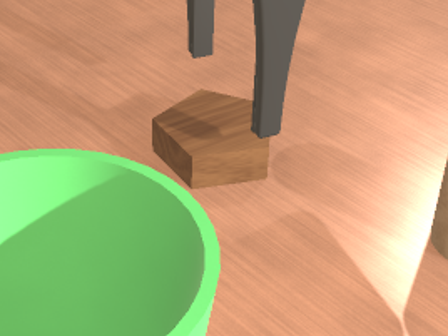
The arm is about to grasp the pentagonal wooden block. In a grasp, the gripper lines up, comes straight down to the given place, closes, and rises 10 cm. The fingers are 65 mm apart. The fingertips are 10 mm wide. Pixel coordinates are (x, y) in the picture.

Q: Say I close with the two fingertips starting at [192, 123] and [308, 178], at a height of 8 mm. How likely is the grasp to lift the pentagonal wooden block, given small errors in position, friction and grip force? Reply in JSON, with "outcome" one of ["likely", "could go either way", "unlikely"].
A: {"outcome": "unlikely"}
